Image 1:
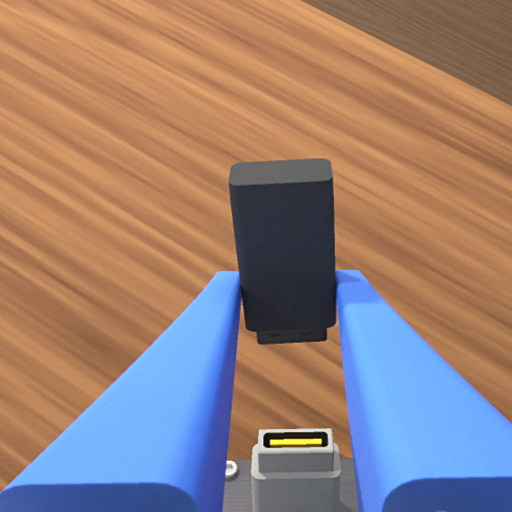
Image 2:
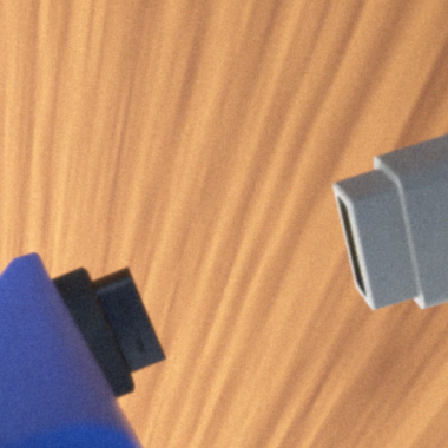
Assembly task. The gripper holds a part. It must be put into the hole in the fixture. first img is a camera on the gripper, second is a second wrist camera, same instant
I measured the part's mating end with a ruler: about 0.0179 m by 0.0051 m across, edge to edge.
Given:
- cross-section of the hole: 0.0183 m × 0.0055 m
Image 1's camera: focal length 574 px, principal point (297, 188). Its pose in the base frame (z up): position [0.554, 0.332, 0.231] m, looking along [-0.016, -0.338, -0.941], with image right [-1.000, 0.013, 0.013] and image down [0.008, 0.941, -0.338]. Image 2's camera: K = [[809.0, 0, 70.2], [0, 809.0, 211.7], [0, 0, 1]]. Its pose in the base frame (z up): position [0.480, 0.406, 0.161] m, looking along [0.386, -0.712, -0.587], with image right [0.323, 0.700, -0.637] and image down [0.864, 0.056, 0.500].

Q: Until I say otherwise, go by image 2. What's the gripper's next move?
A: Tilt the part's back end 5° up in the image and 3° away from the camera, pivoting on its tip. Move the part 0.6 mm up in the image and 0.5 mm toward the camera. Then push it straight in.

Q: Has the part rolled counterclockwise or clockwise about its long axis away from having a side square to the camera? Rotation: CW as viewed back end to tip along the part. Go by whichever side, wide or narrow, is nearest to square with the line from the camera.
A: clockwise
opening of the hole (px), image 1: (295, 439)
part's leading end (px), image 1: (292, 336)
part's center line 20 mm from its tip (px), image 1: (287, 274)
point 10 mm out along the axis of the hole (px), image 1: (295, 412)
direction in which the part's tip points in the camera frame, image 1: [0.05, 0.87, 0.49]
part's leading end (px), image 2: (147, 313)
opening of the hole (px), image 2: (352, 247)
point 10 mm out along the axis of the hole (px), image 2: (293, 264)
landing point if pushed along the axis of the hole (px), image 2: (352, 250)
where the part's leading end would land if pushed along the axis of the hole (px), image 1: (292, 439)

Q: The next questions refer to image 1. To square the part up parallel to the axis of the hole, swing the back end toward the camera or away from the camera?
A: away

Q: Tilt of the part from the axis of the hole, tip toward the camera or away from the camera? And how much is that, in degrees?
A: 5° away
